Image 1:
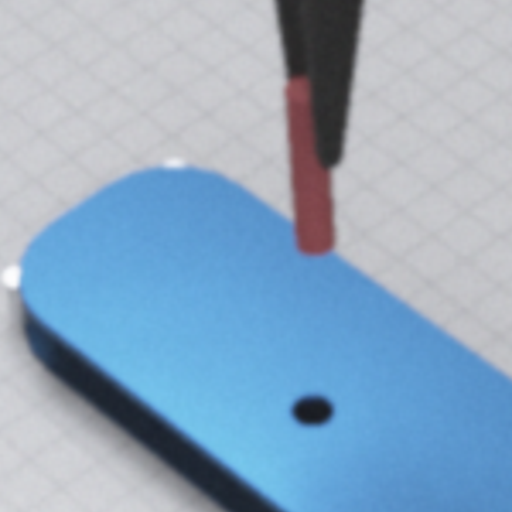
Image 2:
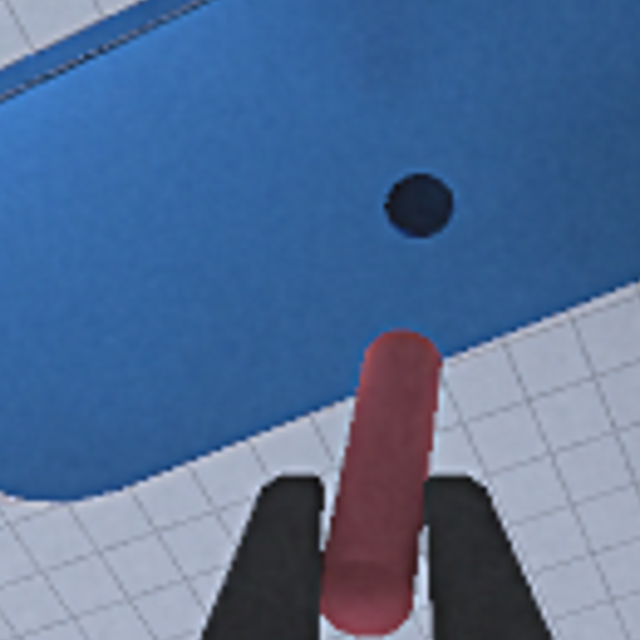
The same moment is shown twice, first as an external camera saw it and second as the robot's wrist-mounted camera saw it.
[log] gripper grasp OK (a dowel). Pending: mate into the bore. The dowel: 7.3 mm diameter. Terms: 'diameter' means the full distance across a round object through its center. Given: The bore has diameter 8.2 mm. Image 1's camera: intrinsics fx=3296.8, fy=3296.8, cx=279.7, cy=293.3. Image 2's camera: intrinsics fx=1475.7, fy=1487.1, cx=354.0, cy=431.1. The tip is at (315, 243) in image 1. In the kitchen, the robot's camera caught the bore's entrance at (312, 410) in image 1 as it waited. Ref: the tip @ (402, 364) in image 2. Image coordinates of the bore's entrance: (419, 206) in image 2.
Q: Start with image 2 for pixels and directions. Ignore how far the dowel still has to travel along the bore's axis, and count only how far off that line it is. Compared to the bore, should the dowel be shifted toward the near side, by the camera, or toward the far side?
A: Toward the far side, 2.8 mm.
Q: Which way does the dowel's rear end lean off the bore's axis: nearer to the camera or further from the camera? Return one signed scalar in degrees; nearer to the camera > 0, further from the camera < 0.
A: +1
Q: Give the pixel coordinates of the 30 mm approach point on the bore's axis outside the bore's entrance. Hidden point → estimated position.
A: (431, 334)
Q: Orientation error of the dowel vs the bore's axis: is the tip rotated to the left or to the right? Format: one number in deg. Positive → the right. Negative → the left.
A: +6
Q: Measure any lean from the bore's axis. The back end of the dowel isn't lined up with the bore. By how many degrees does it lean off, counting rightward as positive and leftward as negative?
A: -6°
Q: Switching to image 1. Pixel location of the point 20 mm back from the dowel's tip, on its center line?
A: (309, 153)
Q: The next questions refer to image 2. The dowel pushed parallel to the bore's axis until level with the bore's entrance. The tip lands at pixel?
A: (393, 186)
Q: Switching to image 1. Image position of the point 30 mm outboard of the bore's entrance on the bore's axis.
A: (309, 298)
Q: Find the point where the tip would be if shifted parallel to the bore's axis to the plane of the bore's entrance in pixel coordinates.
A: (320, 395)
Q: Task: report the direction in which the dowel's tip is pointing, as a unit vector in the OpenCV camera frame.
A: [0.06, 0.76, 0.65]
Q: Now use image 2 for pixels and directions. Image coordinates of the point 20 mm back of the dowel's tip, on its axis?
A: (382, 489)
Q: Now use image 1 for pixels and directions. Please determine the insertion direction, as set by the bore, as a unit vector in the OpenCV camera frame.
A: [0.03, 0.69, 0.73]
